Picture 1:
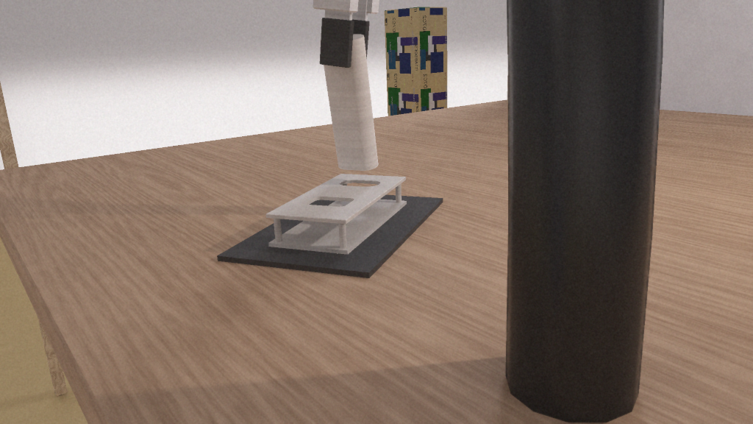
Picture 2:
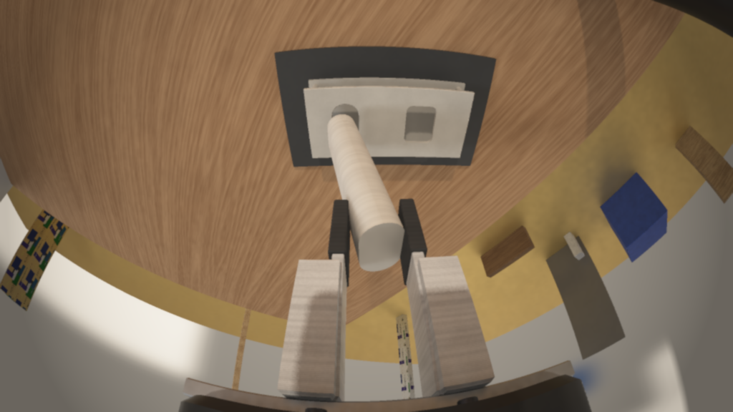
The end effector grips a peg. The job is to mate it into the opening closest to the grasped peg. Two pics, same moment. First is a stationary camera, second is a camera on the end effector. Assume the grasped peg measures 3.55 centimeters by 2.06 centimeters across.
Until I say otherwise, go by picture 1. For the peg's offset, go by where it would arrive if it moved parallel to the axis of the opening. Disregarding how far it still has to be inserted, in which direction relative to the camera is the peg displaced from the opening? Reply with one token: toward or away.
away
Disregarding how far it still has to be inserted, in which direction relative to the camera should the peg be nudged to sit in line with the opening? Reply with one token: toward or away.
toward
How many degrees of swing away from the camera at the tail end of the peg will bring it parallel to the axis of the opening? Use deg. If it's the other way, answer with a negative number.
+11
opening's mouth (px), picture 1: (359, 183)
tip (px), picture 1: (358, 165)
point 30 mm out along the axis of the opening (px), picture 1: (357, 148)
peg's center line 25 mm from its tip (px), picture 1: (354, 137)
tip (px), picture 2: (341, 135)
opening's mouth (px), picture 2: (345, 124)
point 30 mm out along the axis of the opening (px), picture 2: (344, 144)
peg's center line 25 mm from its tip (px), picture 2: (347, 152)
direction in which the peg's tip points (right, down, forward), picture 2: [-0.24, -0.67, 0.70]
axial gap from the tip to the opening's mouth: 15.0 mm
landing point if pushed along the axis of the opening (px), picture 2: (342, 126)
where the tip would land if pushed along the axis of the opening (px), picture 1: (359, 182)
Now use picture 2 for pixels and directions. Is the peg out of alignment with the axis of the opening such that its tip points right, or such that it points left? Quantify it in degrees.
12° left
